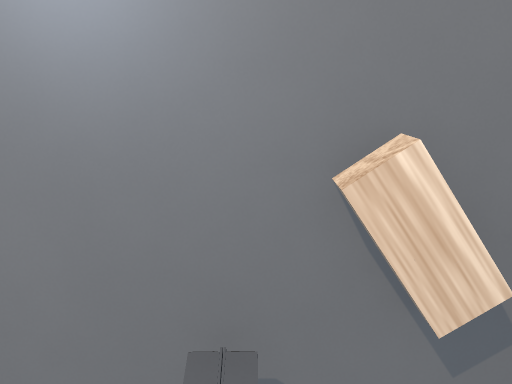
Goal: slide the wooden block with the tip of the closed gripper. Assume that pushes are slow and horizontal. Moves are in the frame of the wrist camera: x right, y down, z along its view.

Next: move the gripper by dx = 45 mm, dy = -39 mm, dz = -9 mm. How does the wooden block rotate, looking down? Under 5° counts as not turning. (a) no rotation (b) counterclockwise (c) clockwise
c
